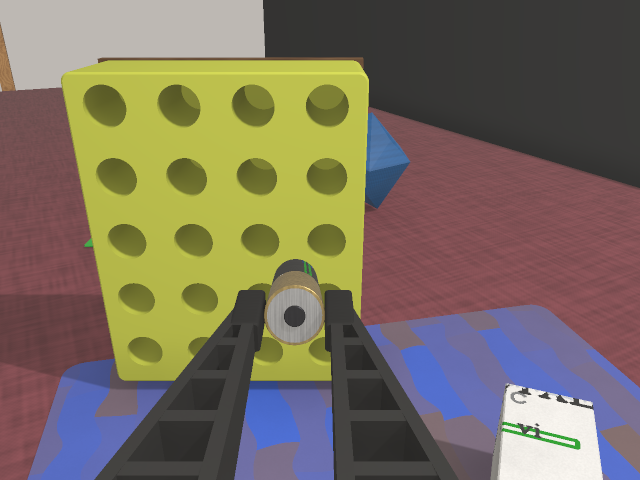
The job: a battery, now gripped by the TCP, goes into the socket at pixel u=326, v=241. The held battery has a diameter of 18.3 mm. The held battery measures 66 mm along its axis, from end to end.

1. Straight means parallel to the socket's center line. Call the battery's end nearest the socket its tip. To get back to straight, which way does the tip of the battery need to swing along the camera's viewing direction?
Toward the camera

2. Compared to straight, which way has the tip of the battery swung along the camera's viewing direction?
Away from the camera

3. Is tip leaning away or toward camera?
away

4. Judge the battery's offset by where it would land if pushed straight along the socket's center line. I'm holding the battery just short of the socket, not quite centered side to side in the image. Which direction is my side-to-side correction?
Rightward.

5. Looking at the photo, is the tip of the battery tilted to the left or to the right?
To the left.
